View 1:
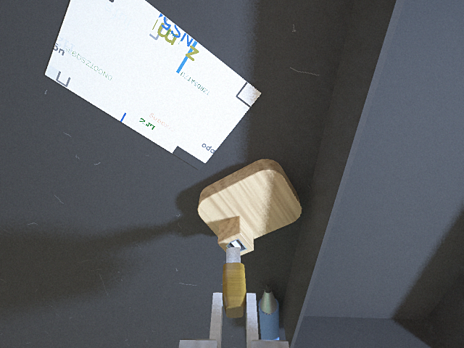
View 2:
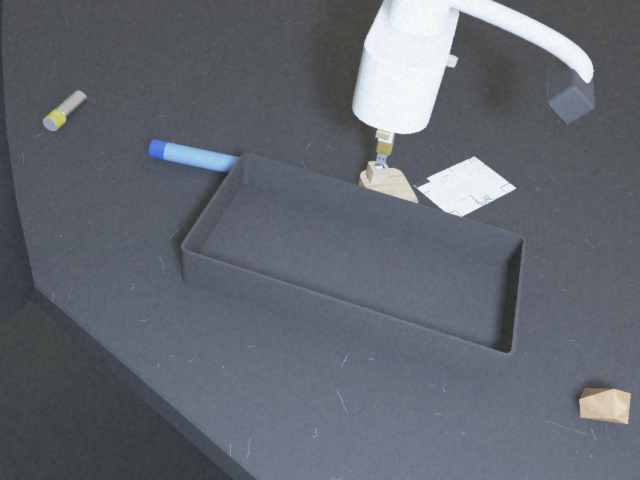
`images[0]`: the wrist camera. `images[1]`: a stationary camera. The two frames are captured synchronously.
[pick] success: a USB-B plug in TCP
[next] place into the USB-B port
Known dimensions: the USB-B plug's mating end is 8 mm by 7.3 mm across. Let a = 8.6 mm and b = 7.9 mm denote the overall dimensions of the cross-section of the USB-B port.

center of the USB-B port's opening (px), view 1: (235, 246)
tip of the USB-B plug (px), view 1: (233, 251)
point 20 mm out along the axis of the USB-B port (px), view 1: (235, 277)
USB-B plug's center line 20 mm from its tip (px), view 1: (233, 284)
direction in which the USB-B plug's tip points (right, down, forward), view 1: [-0.02, -0.56, 0.83]
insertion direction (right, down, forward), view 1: [0.01, -0.55, 0.84]
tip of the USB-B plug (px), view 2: (381, 161)
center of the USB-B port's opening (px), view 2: (379, 166)
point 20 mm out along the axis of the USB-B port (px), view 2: (383, 147)
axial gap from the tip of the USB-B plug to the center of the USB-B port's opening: 4.3 mm
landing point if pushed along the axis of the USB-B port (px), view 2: (380, 165)
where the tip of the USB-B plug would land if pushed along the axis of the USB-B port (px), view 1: (233, 245)
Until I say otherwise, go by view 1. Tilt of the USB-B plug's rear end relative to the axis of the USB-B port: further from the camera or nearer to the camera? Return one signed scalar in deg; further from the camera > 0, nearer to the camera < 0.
1
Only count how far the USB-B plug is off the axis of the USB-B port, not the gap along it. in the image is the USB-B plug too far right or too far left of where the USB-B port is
too far left
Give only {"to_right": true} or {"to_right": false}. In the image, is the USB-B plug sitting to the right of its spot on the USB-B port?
{"to_right": false}
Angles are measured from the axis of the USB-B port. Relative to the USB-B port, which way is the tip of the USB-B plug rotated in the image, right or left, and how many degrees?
Left, 2 degrees
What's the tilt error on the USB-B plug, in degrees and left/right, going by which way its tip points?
2° left
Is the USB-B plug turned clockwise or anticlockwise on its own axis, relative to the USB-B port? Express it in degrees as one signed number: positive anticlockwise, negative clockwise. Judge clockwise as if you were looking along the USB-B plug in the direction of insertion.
-32
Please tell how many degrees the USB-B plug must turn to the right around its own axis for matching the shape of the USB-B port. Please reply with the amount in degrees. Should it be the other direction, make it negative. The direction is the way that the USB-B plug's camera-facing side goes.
-32
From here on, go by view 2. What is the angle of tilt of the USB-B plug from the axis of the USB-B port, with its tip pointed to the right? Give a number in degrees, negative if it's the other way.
1
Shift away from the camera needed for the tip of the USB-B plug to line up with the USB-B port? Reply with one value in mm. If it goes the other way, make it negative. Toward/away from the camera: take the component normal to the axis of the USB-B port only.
-1.6
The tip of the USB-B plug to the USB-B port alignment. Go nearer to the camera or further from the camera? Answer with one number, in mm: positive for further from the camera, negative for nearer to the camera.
-1.6
